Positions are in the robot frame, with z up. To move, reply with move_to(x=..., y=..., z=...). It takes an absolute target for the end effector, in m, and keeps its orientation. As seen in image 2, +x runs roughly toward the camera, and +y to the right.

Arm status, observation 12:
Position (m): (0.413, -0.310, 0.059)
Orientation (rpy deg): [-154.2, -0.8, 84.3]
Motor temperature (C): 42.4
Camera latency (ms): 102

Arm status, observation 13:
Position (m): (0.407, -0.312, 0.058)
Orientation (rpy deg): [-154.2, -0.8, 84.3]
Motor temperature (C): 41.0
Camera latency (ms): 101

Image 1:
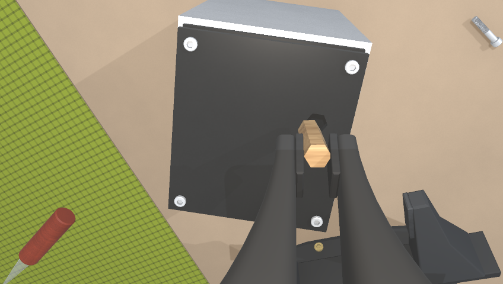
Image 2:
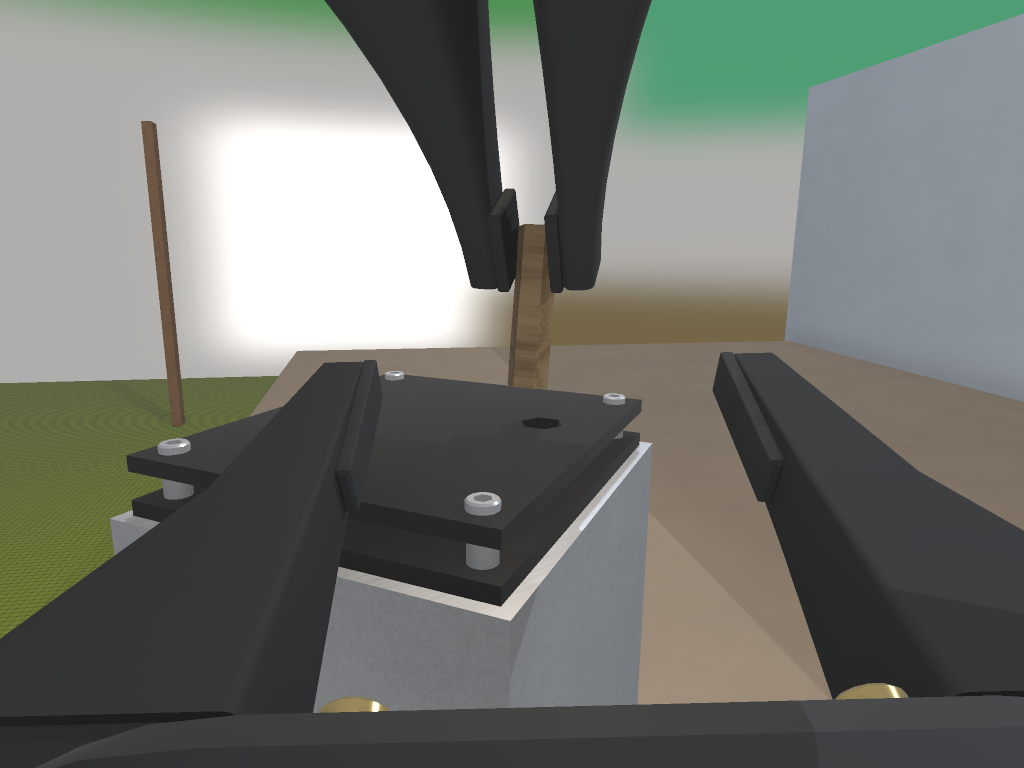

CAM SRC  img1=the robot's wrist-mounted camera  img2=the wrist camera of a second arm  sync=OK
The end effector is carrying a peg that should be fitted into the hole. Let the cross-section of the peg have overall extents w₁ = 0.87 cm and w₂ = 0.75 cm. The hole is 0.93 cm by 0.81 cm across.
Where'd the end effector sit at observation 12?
(0.413, -0.310, 0.059)
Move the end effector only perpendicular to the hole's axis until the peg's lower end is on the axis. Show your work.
Now at (0.407, -0.312, 0.058)
Move by (0.001, 0.003, 0.000)
x: 0.407 + 0.001 = 0.408
y: -0.312 + 0.003 = -0.309
z: 0.058 + 0.000 = 0.058
Answer: move_to(x=0.408, y=-0.309, z=0.058)
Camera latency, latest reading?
101 ms
